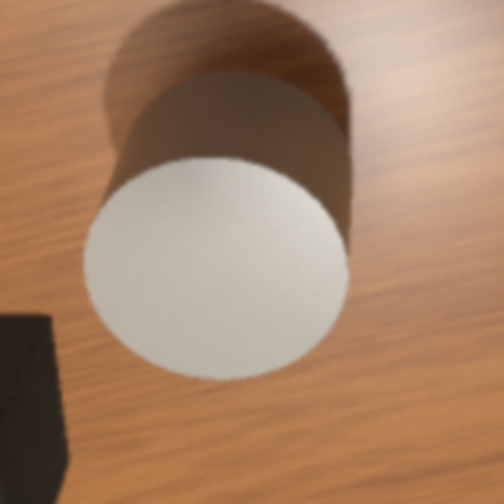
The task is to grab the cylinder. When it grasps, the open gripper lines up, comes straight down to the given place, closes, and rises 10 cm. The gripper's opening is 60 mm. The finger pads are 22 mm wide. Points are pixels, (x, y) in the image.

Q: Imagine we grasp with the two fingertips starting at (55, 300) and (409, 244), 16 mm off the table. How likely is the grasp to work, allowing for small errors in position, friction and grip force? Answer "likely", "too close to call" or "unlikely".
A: likely
